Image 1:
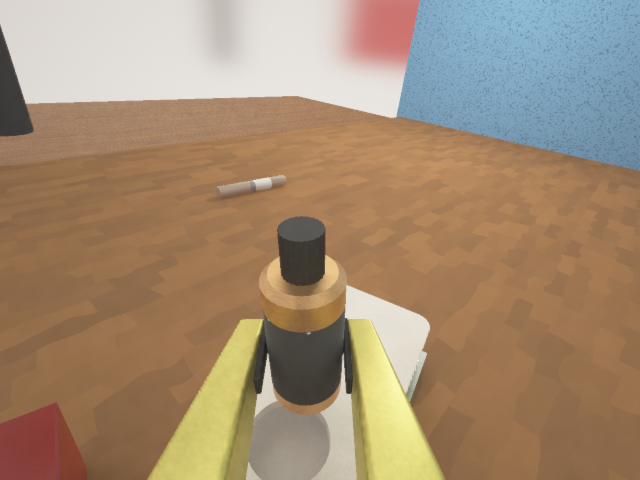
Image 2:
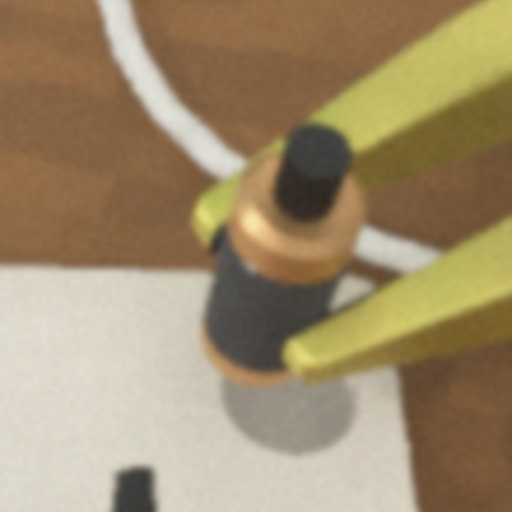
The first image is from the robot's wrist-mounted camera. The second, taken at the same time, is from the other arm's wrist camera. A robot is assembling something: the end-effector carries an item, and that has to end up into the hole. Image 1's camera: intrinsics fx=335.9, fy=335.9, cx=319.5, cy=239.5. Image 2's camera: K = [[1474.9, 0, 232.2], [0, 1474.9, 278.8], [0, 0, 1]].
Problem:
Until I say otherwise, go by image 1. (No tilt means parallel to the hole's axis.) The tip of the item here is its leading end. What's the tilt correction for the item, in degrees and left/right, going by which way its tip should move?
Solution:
3° left
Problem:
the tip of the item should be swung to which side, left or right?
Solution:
left
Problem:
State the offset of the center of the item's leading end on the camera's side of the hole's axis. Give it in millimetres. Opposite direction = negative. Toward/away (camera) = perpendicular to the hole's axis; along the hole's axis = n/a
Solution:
-8
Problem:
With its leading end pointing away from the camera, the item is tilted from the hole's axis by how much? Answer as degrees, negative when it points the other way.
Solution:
0
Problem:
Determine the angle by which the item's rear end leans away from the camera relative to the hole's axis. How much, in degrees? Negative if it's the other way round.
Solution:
0
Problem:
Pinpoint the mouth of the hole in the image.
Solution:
(288, 438)
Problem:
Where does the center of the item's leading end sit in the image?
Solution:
(307, 385)
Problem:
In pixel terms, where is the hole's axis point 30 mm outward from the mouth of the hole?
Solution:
(289, 384)
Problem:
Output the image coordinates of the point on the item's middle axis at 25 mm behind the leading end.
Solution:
(305, 330)
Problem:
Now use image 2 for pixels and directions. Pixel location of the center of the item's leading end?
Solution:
(254, 341)
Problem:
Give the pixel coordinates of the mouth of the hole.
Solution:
(290, 393)
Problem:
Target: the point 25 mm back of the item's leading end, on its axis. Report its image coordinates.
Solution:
(279, 267)
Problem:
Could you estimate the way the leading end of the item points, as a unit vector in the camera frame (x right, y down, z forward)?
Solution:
[-0.15, 0.53, 0.83]
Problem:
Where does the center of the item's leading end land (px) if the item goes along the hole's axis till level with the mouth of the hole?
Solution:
(242, 389)
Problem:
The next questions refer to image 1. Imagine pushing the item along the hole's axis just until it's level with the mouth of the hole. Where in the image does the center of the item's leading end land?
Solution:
(305, 414)
